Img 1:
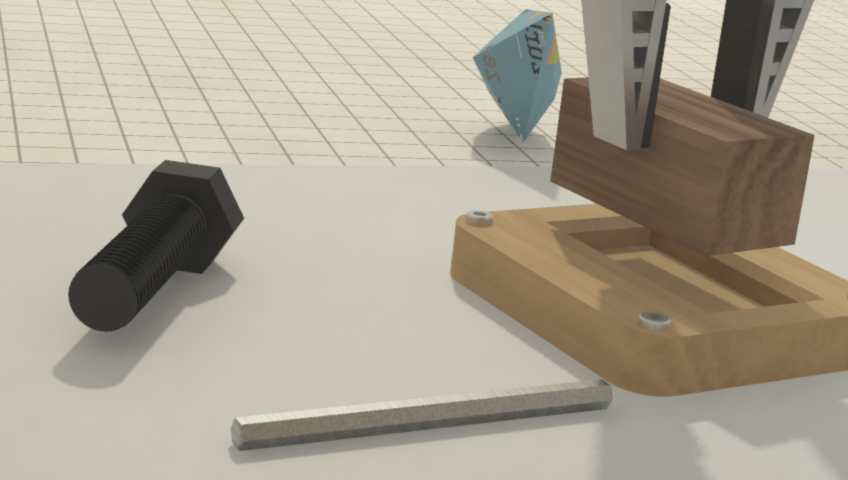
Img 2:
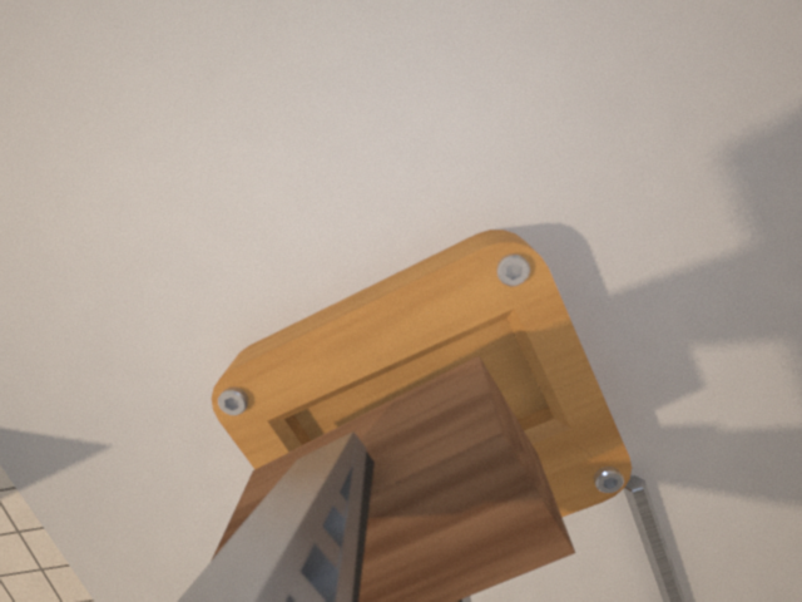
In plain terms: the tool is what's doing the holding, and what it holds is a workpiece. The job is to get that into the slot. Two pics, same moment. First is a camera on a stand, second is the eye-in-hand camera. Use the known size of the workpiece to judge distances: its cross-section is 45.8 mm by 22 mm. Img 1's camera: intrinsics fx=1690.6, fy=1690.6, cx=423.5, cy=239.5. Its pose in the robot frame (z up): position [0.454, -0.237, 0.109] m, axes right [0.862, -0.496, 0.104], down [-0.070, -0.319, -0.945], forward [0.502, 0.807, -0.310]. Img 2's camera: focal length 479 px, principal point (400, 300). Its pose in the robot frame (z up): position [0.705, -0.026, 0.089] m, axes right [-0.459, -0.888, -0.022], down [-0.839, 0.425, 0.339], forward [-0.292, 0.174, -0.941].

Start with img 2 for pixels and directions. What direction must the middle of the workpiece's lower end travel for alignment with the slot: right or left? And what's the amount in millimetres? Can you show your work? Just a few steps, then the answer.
Leading end at (393, 461), slot at (418, 424)
Gap along the axis ≈ 7.7 mm
Pushed straight in, it lands at (394, 435)
Its miss has a component of 23.5 px left
Scale that way ≈ 5.21 px/mm
Offset = 23.5 / 5.21 = 4.5 mm
Answer: right, 4.5 mm
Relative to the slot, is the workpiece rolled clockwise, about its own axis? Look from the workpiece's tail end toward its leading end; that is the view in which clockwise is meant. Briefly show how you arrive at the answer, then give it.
Across its leading end, its midline runs from (288, 512) to (509, 406)
Matched to the slot, that would run from (284, 507) to (512, 412)
So it's rolled about 3° counterclockwise
Answer: no
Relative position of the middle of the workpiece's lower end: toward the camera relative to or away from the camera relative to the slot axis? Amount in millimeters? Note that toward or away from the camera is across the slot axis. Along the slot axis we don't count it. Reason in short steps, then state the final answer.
Img 2: leading end at (393, 461), slot at (418, 424)
Img 1: leading end at (668, 212), slot at (679, 259)
Let g be the gap along the axis, d the offset away from img 2's camera, and s the offset to the right in img 2
s ≈ -4.5 mm
In img 2 it looks 6.3 mm out along the axis: 0.56 g + 0.83 d + 0.03 s = 6.3
In img 1 it looks 8.5 mm out along the axis: 0.95 g - 0.07 d - 0.29 s = 8.5
Solving: g = 7.8 mm, d = 2.5 mm
Answer: away, 2.5 mm
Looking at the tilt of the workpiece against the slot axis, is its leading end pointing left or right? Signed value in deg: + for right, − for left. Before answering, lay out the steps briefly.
Leading end at (393, 461)
20 mm back along its center line: (387, 556)
If it were straight, that would be at (387, 556)
The difference has a component of 0.0 px left
At about 7.22 px/mm, that's 0.0 / 7.22 = 0.0 mm
Its tail end leans asin(0.0 / 20) = 0° that way
Answer: 0
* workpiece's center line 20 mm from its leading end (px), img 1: (683, 110)
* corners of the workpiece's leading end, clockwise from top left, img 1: (550, 181), (634, 174), (794, 245), (706, 256)
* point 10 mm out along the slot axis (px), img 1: (687, 209)
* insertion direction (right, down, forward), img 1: [-0.10, 0.95, 0.31]
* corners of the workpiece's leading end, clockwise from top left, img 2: (253, 470), (479, 355), (537, 453), (321, 551)
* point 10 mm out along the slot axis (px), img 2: (419, 458)
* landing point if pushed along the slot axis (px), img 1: (662, 250)
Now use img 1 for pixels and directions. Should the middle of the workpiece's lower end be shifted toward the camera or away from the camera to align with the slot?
toward
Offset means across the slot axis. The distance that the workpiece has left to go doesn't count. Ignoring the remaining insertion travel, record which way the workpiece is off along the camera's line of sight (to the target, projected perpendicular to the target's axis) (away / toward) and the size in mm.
Away, 3.8 mm
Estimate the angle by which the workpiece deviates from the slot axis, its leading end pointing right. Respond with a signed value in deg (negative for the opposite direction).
0
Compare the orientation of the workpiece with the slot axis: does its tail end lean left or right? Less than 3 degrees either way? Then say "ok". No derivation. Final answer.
ok
